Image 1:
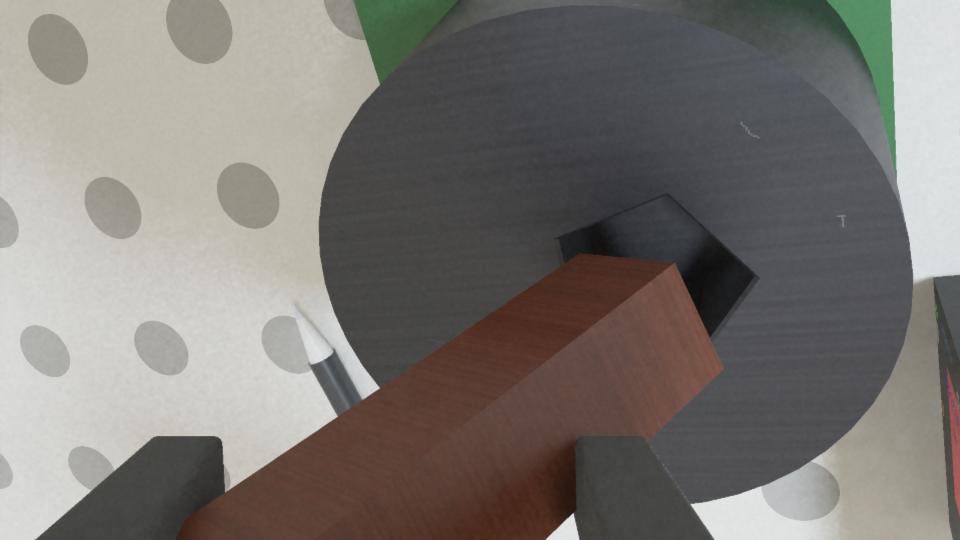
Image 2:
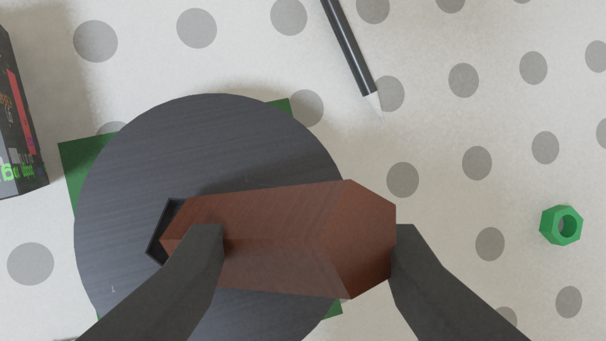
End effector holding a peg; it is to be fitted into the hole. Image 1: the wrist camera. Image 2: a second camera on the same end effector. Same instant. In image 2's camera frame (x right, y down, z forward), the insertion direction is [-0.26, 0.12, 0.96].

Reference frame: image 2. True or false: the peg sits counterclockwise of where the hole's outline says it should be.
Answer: False.
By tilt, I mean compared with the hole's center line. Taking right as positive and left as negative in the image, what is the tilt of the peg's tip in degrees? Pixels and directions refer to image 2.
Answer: -26.3°
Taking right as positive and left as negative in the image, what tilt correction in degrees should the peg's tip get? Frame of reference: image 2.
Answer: 26.3°
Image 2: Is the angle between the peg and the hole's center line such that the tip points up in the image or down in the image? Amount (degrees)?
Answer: Up, 0.2°
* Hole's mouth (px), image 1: (649, 285)
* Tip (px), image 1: (638, 328)
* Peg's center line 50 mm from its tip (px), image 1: (411, 513)
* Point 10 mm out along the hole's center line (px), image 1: (642, 320)
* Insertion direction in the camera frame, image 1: [0.26, -0.53, 0.80]
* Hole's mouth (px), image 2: (195, 239)
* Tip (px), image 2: (199, 240)
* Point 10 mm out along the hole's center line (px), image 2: (197, 239)
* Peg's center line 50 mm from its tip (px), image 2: (296, 239)
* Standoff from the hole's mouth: 12.5 mm
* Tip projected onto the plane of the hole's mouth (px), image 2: (195, 240)
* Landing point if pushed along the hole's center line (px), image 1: (647, 284)
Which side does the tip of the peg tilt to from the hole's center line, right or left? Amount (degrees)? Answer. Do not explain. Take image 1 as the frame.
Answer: Right, 26.3°
